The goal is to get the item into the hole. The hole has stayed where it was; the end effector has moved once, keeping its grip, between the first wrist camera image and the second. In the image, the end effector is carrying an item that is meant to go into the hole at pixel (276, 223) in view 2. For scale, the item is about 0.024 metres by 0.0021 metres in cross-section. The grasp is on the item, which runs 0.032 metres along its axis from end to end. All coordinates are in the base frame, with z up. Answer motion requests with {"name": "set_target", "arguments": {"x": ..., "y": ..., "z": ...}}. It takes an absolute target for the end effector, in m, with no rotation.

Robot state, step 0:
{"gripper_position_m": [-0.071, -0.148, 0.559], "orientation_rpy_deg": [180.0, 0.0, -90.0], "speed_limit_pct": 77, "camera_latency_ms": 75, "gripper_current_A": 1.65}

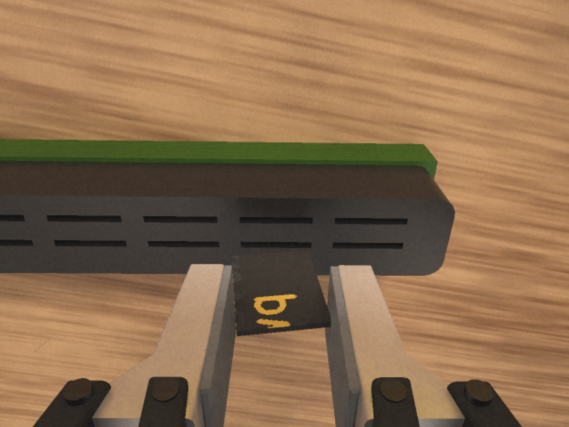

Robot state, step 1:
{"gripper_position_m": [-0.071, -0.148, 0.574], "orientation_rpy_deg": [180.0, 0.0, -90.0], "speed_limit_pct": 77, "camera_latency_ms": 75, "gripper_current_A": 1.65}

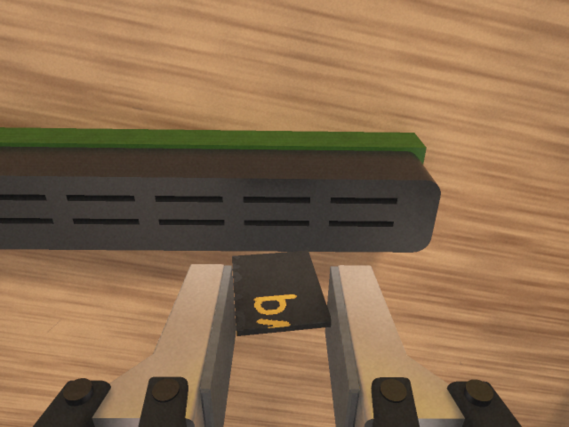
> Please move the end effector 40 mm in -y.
{"name": "set_target", "arguments": {"x": -0.071, "y": -0.188, "z": 0.574}}
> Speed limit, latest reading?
77%
